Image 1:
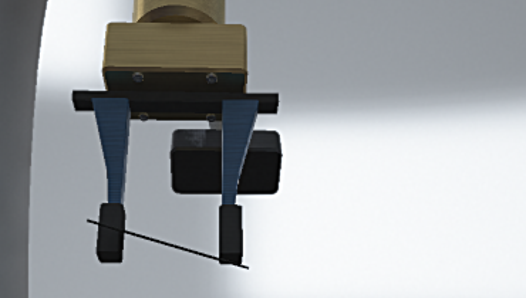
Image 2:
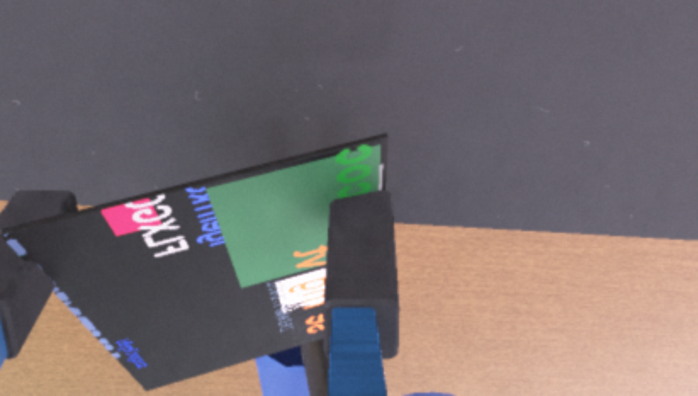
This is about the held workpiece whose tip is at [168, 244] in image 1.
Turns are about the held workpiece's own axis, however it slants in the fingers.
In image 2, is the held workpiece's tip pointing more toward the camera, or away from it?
Away
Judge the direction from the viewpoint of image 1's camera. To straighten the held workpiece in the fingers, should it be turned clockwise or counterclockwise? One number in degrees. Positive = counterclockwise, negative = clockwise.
16
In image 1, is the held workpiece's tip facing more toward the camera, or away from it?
Toward
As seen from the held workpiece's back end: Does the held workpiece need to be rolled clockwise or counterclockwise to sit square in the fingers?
Clockwise
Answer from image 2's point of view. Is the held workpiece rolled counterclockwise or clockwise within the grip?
Counterclockwise
